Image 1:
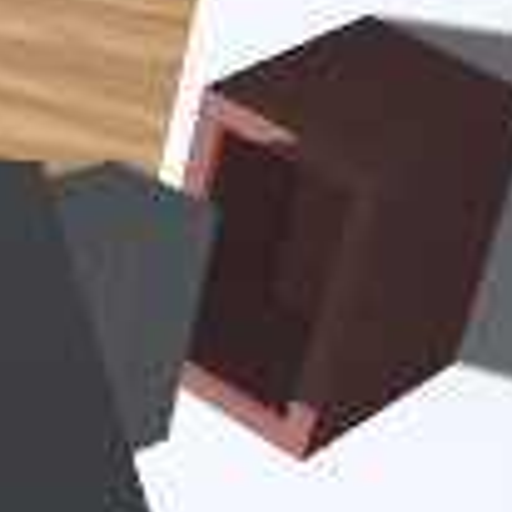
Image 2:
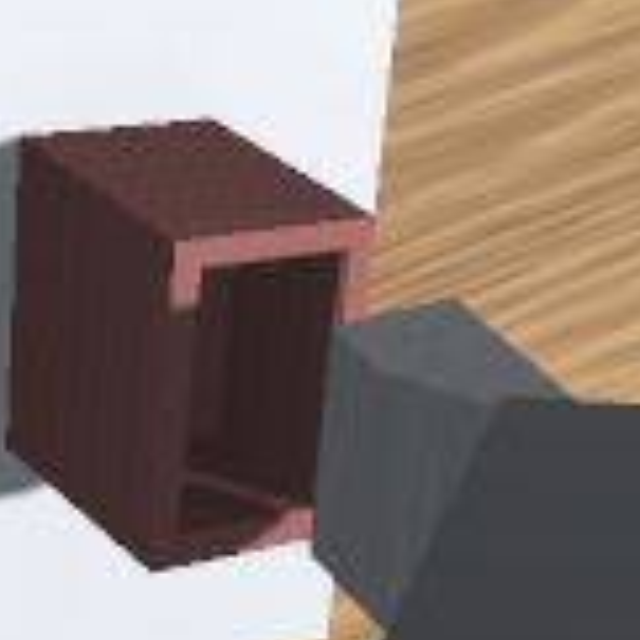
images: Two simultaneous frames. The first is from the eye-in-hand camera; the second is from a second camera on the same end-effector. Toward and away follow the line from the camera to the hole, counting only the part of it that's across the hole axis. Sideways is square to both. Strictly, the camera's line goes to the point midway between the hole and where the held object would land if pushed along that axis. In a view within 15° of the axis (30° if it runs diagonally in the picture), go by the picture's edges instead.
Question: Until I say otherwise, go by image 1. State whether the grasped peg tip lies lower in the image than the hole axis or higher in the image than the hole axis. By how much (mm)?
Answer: higher, 2.7 mm
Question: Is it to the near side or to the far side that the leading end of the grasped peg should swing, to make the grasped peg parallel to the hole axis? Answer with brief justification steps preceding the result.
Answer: Leading end at [140, 300]
10 mm back along its center line: [66, 326]
If it were straight, that would be at [63, 340]
The difference has a component of 8.4 px to the near side
At about 8.71 px/mm, that's 8.4 / 8.71 = 1.0 mm
Its rear end leans asin(1.0 / 10) = 6° that way, so its leading end points to the far side
=> near side
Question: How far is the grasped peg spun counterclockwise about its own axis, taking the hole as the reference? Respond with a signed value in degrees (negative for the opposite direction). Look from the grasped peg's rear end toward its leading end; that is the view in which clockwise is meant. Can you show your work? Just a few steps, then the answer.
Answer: Across its leading end, its midline runs from [116, 412] to [165, 182]
Matched to the hole, that would run from [107, 407] to [174, 187]
So it's rolled about 5° counterclockwise
=> 5
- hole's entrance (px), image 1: [253, 277]
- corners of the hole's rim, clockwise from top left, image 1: [221, 127], [345, 195], [283, 422], [168, 351]
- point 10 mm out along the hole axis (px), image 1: [181, 316]
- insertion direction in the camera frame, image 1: [0.69, -0.31, 0.65]
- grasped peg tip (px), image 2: [379, 427]
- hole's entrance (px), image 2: [263, 395]
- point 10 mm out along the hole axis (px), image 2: [333, 447]
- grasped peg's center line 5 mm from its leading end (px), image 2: [416, 461]
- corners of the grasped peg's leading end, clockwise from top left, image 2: [331, 327], [453, 296], [423, 518], [308, 554]
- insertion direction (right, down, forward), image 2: [-0.61, -0.42, 0.67]
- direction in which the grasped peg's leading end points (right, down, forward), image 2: [-0.59, -0.53, 0.60]
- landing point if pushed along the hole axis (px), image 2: [310, 378]
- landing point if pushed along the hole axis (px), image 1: [211, 262]
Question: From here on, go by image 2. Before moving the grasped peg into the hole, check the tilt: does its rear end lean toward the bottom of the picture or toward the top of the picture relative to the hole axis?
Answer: down
